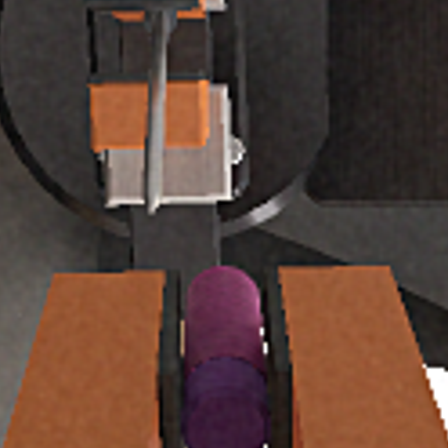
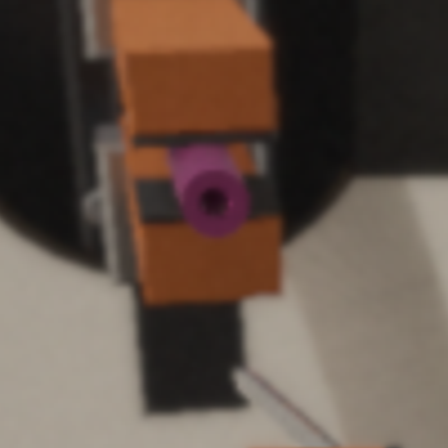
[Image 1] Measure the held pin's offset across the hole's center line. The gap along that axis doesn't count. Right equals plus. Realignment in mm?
6.9 mm
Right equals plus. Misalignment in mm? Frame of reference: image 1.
-6.9 mm
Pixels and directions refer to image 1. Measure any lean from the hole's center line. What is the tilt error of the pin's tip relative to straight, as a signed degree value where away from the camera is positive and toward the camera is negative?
+12°
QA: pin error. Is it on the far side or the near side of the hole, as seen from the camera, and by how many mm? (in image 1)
Far side, 1.6 mm
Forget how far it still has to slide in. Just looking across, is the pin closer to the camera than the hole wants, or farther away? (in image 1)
farther away
